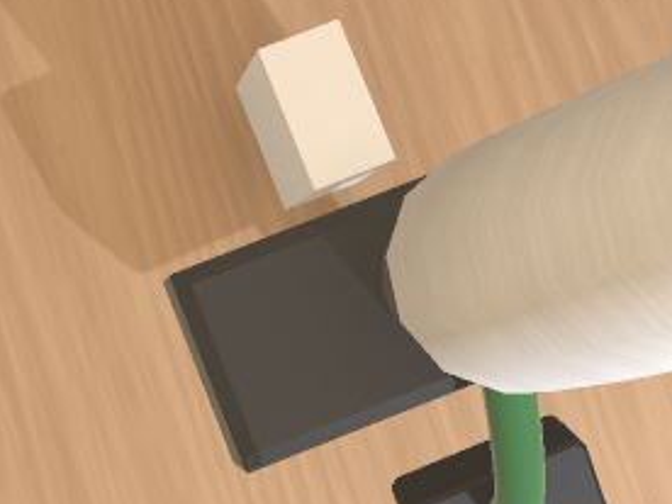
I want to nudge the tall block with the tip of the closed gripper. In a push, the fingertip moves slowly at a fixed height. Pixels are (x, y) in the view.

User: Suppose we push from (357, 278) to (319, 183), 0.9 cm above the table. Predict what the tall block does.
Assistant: It slides along with almost no turn.

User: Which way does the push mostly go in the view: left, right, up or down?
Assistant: up
